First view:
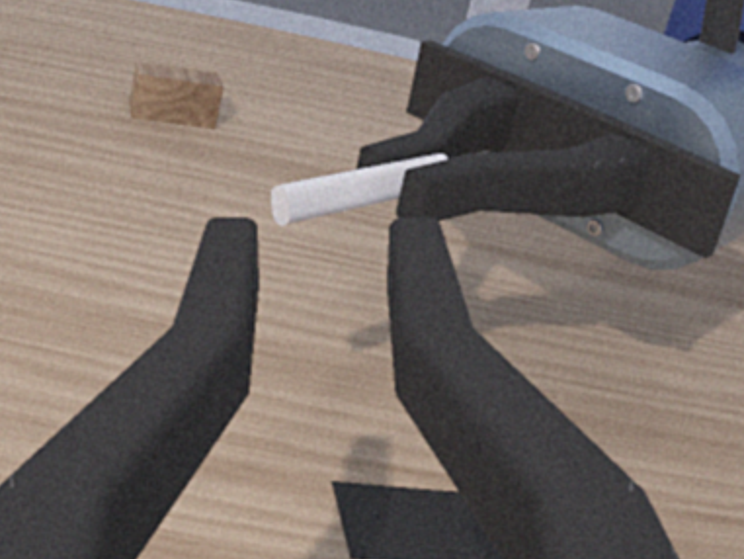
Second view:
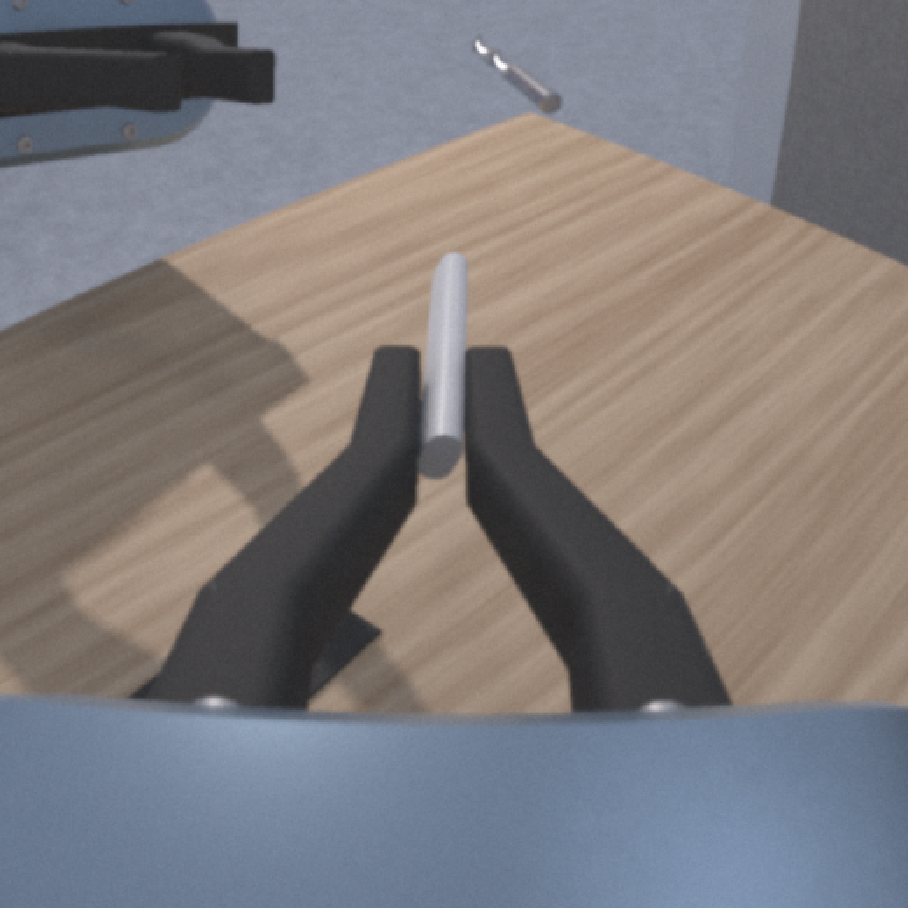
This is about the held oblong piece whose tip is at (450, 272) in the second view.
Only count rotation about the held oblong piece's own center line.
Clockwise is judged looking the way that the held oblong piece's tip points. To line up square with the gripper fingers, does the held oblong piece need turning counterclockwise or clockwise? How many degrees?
Counterclockwise, 24°
